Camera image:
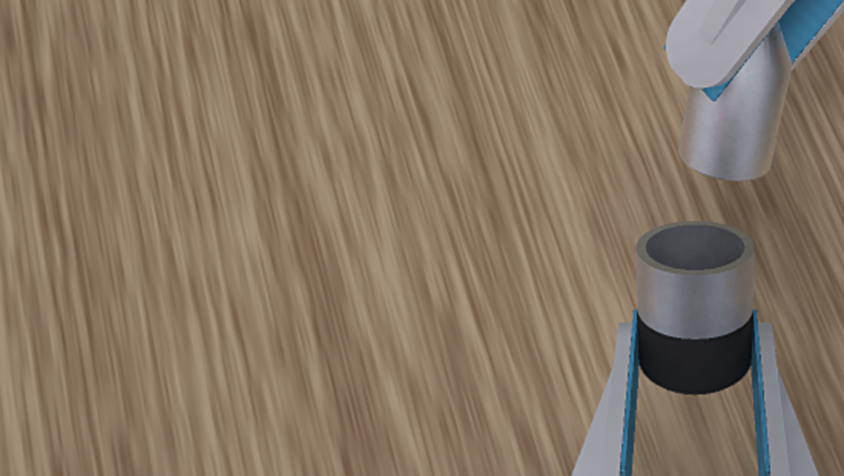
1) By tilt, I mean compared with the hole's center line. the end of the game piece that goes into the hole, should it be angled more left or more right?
right

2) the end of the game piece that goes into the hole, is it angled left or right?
left

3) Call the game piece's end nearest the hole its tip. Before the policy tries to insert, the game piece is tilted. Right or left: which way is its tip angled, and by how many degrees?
Left, 9 degrees

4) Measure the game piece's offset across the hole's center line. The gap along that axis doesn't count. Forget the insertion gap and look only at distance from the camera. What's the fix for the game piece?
Move it toward the camera.

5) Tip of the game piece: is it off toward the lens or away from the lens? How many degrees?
Away from the lens, 6°

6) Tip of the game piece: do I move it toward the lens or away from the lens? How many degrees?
Toward the lens, 6°

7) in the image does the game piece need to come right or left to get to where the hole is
left

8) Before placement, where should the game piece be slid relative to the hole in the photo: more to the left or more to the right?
It should be slid more to the left.
